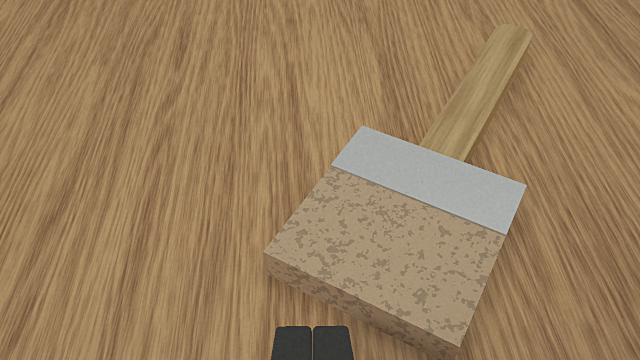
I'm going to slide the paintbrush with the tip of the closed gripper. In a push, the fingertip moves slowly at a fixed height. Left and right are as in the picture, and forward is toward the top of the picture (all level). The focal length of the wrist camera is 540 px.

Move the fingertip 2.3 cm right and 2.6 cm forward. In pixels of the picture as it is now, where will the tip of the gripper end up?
[384, 277]

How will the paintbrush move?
It slides along with almost no turn.
